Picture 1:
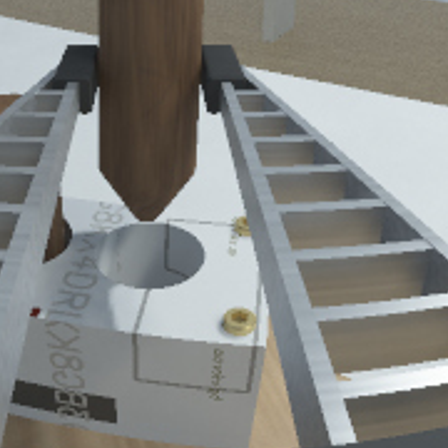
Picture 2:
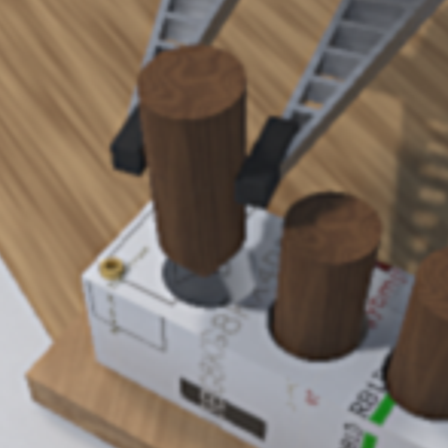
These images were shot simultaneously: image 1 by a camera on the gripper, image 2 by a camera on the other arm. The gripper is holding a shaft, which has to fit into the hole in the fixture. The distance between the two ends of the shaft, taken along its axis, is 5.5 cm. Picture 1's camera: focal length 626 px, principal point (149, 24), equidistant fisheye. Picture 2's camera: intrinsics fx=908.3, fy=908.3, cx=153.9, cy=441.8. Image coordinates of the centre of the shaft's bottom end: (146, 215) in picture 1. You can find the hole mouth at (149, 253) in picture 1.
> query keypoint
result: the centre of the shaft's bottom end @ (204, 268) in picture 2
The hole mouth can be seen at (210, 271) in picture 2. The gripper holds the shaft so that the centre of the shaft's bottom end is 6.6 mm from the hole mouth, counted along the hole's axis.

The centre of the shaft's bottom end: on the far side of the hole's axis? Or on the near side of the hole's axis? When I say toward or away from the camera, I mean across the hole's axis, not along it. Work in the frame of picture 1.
Far side
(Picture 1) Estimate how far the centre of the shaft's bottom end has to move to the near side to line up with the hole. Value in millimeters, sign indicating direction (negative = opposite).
5
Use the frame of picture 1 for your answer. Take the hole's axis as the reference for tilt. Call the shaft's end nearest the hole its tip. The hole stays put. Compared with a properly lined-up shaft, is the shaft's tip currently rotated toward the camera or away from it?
The tip is rotated 3° toward the camera.
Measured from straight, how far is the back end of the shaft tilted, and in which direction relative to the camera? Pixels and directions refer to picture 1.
3°, away from the camera
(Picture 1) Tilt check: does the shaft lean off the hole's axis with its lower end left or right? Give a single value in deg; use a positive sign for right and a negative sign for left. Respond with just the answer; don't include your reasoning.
-1
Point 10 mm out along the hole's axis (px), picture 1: (149, 216)
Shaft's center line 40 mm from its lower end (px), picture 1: (150, 43)
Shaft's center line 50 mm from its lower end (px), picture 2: (192, 100)
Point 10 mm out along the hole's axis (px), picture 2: (210, 242)
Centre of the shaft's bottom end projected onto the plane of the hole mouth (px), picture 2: (204, 287)
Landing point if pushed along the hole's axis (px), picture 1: (146, 239)
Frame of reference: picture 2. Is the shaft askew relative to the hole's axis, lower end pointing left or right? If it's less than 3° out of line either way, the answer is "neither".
neither
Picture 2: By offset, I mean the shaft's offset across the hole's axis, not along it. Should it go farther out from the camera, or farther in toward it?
Farther out from the camera, 5 mm.
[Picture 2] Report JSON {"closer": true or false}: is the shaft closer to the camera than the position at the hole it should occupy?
{"closer": true}
